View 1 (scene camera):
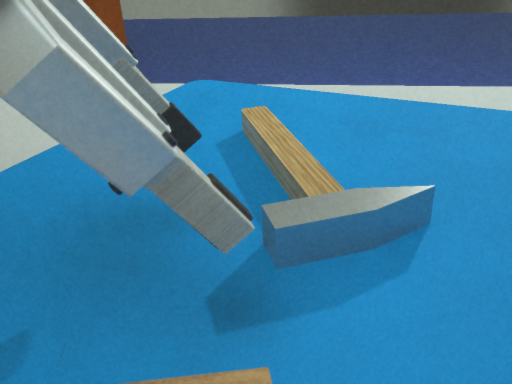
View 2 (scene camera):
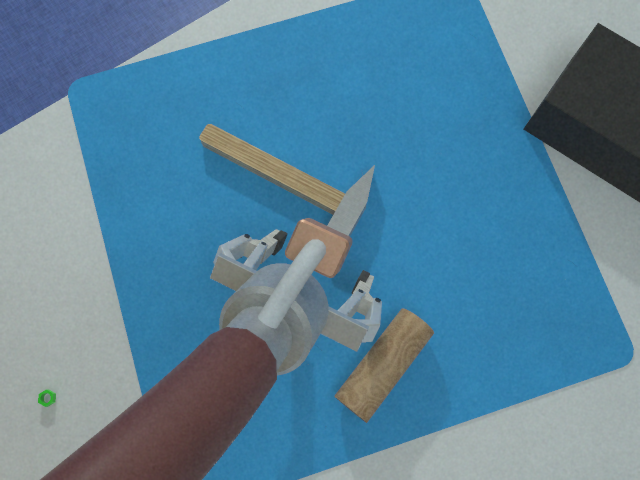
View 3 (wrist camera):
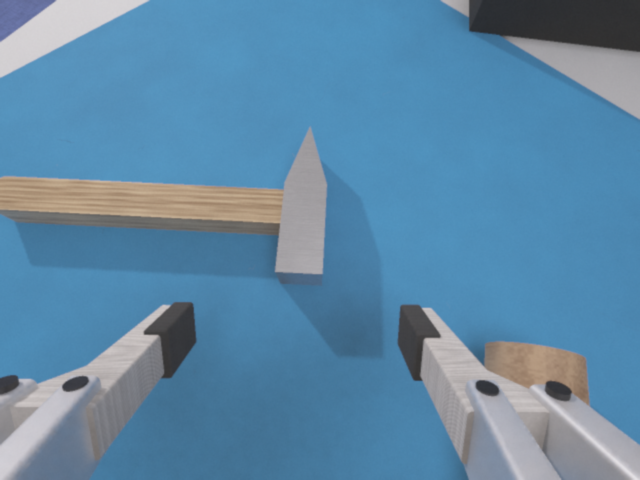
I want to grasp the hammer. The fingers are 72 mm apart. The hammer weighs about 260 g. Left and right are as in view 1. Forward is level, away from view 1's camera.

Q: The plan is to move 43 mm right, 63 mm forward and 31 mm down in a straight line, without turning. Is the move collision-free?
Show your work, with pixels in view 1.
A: Path of the gripper's tip: (207, 180) to (301, 174)
Height above the table: 45 mm to 14 mm
After 53 mm, a finger hits the hammer at (292, 226).
Answer: No.
